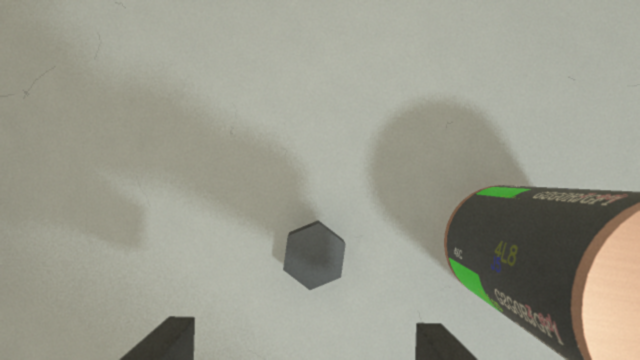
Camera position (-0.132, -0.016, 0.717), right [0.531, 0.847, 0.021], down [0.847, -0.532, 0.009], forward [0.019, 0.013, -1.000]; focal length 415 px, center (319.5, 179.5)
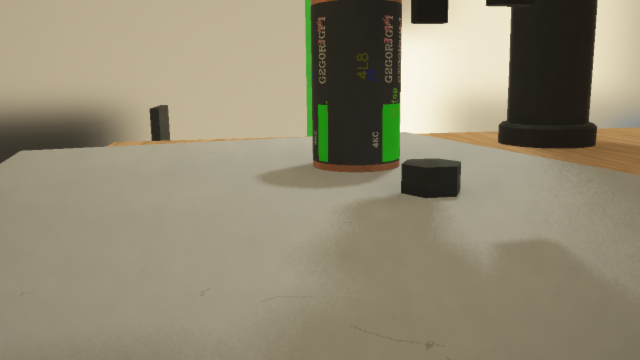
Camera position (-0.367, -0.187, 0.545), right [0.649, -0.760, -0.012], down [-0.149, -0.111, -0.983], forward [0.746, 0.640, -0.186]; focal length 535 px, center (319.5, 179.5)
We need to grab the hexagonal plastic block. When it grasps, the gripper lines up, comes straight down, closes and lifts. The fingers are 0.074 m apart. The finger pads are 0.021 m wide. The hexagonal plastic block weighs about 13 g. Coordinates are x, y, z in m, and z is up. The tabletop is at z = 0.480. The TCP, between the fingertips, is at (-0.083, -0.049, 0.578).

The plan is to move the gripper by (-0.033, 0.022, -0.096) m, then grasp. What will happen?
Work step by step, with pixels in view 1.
Open fingertips: (244, 207) and (375, 211)
Their height above the table: 0.002 m
Way in: clear.
The fingers overlap it by 0.015 m from their tips.
They meet a corner or a slope.
That's too steep for friction to hold.
Answer: It slips out as the fingers close.
